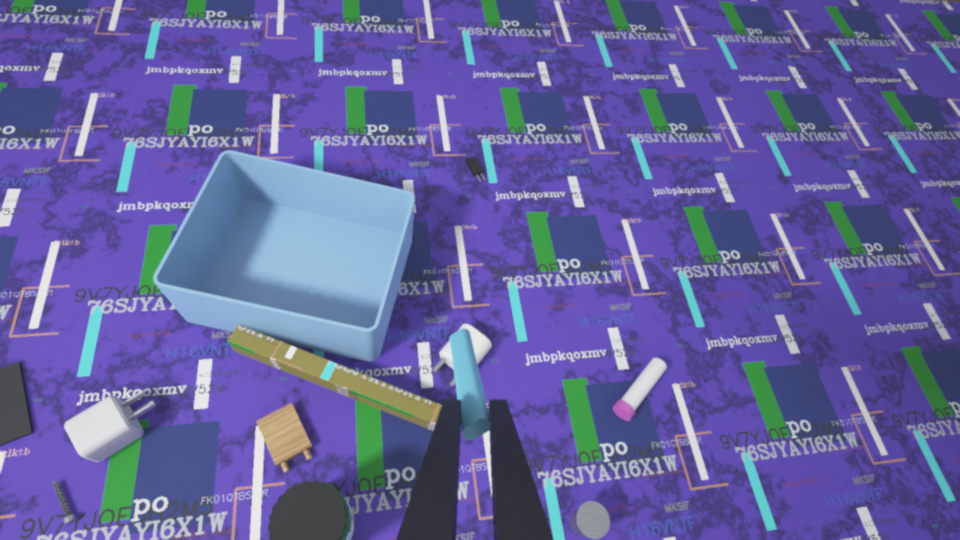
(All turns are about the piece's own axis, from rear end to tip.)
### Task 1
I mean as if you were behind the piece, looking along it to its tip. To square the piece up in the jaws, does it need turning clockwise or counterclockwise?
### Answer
clockwise

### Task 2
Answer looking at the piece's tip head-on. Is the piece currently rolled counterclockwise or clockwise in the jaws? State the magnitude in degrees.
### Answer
clockwise, 31.0°
